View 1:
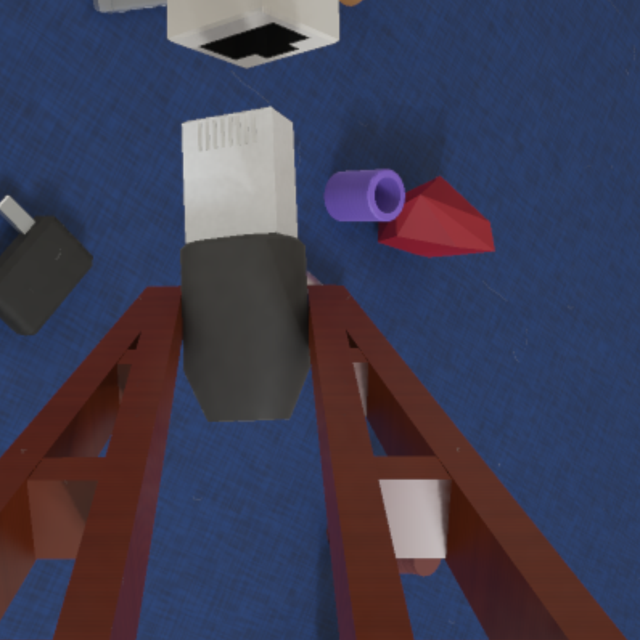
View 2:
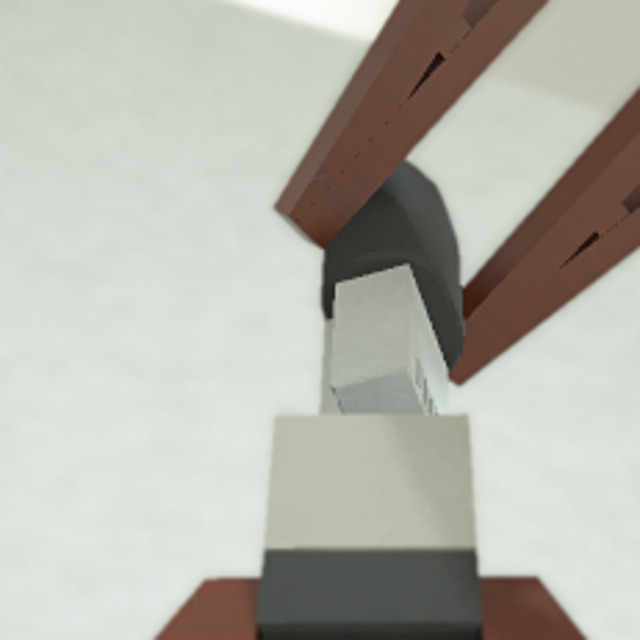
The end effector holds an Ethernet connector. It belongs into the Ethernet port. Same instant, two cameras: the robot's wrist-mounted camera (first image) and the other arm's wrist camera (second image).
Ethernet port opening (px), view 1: (253, 42)
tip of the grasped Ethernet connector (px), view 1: (237, 121)
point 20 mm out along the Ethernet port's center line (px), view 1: (254, 205)
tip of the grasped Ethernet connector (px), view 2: (392, 432)
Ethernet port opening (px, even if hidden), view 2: (373, 492)
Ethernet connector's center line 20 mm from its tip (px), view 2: (392, 294)
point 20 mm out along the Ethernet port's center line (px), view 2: (374, 350)
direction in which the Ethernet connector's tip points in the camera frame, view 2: [0.00, 0.70, -0.72]
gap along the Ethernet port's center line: 9.8 mm
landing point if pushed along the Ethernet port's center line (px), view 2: (392, 506)
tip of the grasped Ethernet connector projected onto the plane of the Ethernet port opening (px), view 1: (237, 41)
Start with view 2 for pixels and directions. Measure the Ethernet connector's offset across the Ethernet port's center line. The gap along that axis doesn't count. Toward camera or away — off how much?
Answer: 1.3 mm away from the camera.
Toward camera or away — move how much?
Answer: 1.3 mm toward the camera.
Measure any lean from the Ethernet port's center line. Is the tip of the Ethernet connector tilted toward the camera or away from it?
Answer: away
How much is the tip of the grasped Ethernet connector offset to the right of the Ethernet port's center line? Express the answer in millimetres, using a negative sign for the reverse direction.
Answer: 1.5
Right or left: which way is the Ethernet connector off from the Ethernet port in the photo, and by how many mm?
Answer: Right, 1.5 mm
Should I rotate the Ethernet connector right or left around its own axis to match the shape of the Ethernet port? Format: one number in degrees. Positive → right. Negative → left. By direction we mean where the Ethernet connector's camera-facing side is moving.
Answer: 17
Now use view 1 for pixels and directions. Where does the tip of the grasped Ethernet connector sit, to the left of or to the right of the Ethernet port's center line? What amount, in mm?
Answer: left, 2.0 mm
